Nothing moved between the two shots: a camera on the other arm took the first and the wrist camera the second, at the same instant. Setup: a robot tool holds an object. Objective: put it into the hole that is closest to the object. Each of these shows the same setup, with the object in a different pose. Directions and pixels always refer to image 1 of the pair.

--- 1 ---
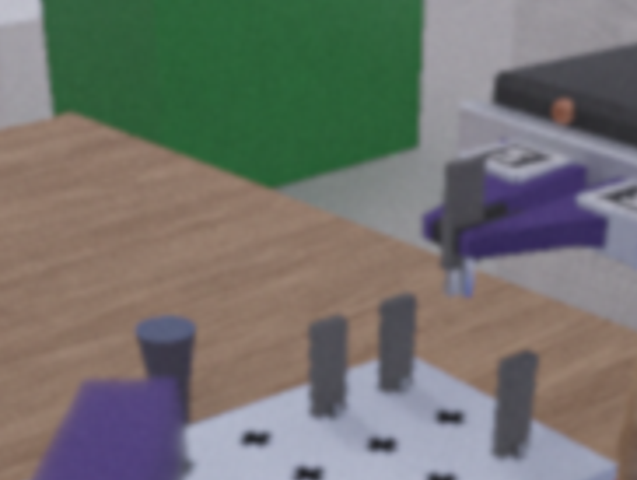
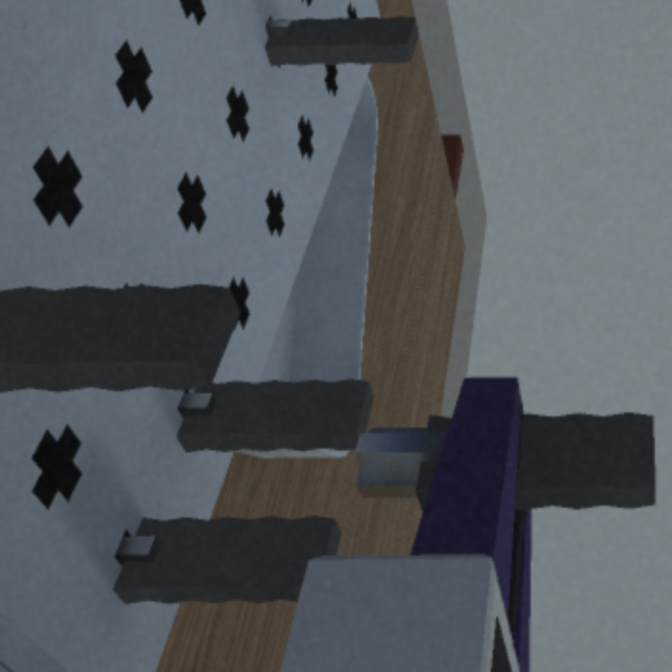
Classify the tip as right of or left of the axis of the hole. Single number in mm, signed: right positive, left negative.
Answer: 0
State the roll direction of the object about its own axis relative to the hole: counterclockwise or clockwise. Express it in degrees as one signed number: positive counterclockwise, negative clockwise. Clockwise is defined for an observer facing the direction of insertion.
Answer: 0
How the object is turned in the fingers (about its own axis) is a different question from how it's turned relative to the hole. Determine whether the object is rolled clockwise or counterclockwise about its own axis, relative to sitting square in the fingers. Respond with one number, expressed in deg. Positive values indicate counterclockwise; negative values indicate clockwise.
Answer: 0
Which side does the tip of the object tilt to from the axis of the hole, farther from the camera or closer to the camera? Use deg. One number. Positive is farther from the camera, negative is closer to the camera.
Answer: 0
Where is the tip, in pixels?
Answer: (458, 291)
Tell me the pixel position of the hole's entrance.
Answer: (450, 417)
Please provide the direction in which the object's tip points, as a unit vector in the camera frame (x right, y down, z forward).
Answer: [-0.01, 0.85, 0.53]

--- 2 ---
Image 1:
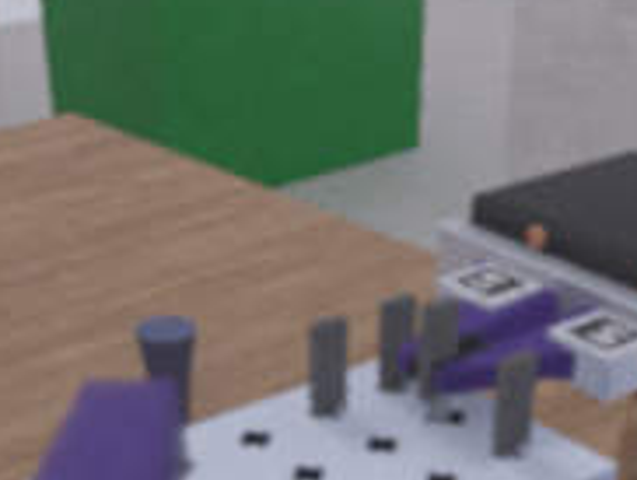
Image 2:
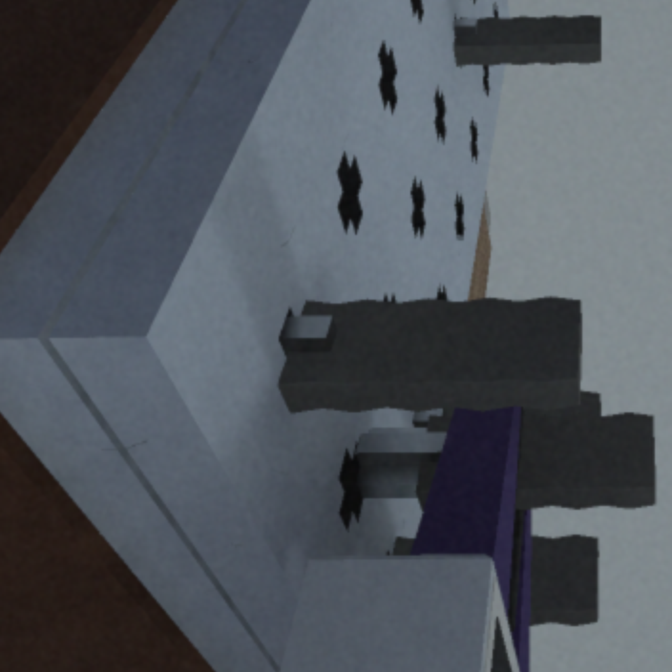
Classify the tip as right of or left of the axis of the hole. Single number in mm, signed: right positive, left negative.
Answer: -3
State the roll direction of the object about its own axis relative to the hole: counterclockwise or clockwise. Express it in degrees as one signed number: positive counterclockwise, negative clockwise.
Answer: 0
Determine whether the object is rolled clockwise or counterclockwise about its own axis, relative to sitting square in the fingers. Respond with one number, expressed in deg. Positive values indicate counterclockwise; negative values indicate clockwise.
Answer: 0
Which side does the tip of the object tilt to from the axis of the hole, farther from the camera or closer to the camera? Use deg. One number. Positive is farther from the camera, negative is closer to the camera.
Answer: 0
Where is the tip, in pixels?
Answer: (434, 419)
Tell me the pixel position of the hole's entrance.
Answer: (450, 417)
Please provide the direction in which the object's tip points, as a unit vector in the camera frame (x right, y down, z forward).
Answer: [-0.01, 0.85, 0.53]

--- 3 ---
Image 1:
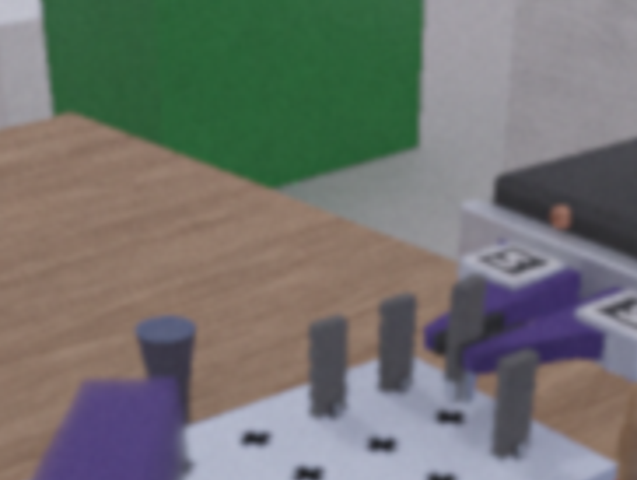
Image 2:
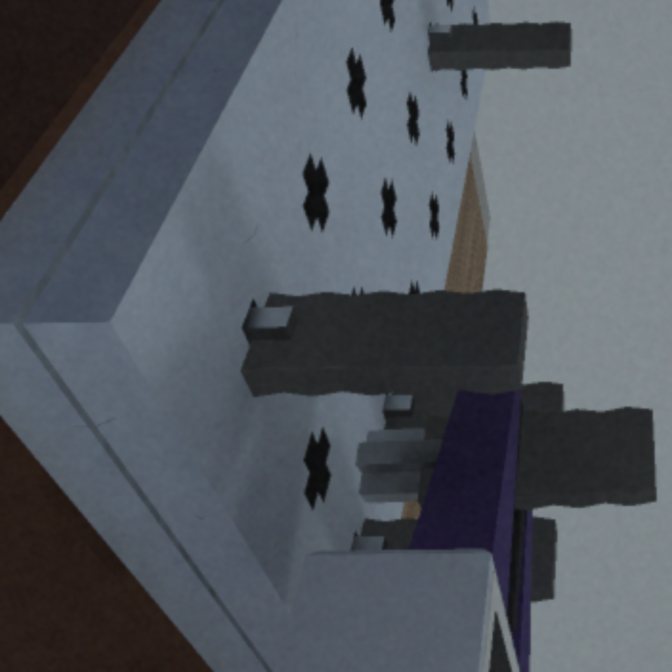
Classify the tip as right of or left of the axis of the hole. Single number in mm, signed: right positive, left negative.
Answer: 1
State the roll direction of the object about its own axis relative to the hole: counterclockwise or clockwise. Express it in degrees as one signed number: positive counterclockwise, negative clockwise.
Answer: 12
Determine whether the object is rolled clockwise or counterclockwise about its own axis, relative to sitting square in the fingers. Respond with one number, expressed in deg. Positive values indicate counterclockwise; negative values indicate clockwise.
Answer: 12
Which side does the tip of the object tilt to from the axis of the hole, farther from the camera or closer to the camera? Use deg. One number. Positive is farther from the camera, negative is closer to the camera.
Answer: 2
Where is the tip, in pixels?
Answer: (458, 397)
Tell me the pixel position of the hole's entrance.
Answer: (450, 417)
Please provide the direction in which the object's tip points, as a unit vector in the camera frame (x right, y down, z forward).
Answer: [-0.04, 0.83, 0.56]
